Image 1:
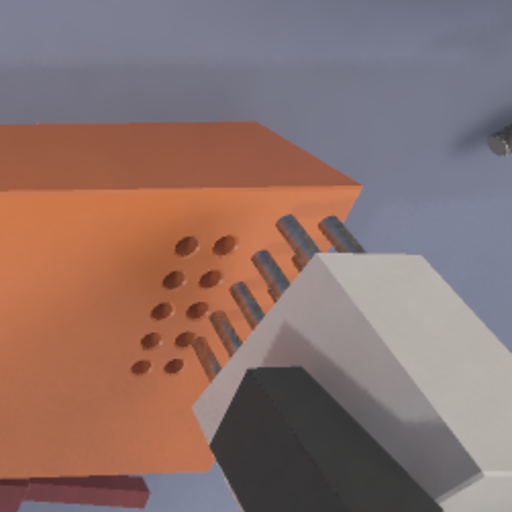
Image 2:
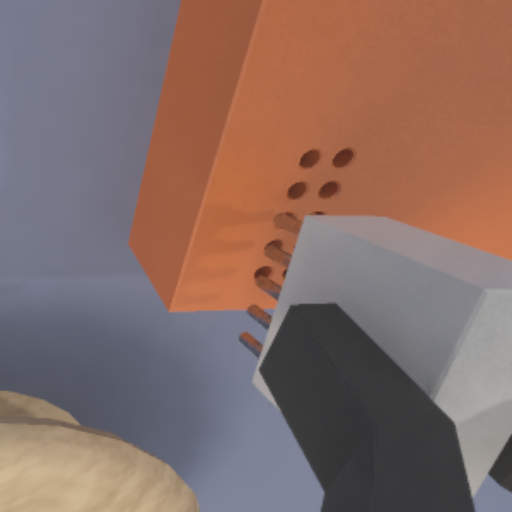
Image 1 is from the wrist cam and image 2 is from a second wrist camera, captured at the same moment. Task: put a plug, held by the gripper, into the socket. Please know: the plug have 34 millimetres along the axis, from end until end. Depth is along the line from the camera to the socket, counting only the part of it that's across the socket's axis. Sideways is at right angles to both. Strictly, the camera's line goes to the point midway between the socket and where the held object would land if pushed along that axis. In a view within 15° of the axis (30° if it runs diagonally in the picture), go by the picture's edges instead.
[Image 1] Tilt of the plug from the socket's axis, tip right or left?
Right
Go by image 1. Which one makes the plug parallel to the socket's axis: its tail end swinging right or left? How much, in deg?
Right, 9°
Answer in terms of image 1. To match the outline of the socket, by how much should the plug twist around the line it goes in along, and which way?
Anticlockwise, 3°.
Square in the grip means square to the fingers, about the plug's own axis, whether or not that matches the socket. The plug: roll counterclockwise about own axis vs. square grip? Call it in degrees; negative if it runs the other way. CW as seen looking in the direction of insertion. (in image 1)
-2
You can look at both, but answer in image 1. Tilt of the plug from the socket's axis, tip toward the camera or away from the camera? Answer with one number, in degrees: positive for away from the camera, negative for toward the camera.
-8
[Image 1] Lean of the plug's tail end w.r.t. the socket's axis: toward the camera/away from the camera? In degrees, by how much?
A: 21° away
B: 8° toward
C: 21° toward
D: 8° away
D
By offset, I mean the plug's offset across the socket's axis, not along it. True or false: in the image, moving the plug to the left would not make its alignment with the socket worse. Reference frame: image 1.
True
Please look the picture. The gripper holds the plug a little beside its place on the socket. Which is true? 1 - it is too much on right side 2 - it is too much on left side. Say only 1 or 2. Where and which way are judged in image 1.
1
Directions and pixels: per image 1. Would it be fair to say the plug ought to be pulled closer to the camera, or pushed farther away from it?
pushed
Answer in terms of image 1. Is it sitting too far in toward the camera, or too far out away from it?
Too far in toward the camera
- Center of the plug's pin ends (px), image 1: (256, 287)
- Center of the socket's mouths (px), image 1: (180, 312)
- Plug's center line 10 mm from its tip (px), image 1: (294, 347)
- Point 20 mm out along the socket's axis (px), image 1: (257, 409)
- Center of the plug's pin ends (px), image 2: (276, 281)
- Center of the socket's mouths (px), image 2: (301, 220)
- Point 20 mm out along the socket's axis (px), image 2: (388, 293)
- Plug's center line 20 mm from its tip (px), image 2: (371, 342)
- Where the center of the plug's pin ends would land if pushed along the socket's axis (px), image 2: (257, 261)
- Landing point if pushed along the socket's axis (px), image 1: (232, 264)
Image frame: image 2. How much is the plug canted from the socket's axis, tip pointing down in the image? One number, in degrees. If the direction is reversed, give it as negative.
9
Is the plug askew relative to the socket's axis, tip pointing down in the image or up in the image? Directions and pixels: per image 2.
Down
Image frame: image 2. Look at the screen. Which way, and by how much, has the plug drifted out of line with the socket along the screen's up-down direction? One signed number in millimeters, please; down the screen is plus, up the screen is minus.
+8.7 mm
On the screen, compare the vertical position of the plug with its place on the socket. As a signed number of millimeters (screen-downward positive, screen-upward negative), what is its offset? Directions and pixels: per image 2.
+8.7 mm
